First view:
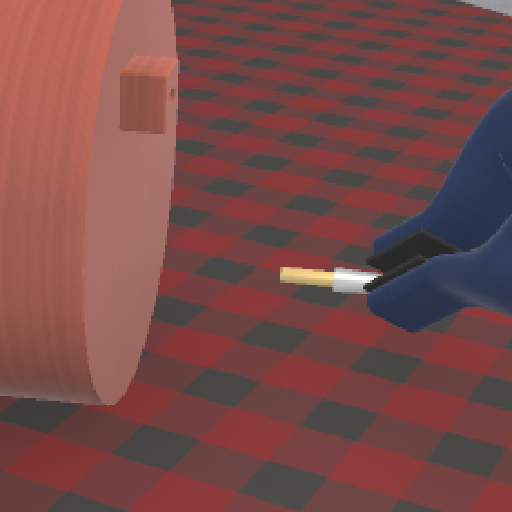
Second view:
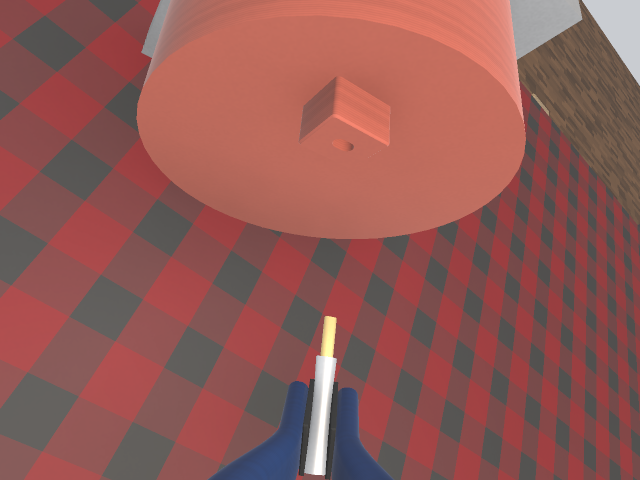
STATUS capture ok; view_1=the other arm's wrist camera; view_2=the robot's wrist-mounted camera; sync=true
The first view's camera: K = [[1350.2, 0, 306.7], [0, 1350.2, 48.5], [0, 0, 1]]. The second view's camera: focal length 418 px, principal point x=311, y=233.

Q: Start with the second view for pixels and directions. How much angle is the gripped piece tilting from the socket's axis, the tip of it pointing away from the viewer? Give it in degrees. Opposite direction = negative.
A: 0
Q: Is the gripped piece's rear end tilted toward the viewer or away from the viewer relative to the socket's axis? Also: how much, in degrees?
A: 0 deg
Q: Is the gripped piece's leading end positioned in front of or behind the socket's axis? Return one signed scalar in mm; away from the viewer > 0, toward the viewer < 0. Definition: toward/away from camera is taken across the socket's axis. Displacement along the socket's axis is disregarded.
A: 59
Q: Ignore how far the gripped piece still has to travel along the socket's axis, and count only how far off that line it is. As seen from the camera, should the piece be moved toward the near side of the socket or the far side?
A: near
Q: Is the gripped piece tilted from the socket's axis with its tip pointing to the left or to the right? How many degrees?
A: right, 1 deg
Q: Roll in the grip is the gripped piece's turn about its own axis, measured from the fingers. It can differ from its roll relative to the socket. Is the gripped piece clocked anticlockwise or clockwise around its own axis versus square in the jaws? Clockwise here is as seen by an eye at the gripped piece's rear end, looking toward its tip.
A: clockwise
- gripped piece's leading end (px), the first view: x=281, y=274
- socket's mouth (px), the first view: x=172, y=95
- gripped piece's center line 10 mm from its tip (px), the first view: x=328, y=279
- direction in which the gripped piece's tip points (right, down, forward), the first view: [-0.99, -0.08, 0.09]
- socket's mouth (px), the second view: x=343, y=145
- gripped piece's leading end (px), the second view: x=330, y=317
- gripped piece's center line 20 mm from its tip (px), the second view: x=323, y=391
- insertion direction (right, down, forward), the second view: [0.10, -0.92, 0.38]
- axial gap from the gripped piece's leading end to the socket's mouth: 18 mm
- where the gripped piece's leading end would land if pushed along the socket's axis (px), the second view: x=335, y=258
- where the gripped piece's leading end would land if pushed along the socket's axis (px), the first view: x=196, y=266
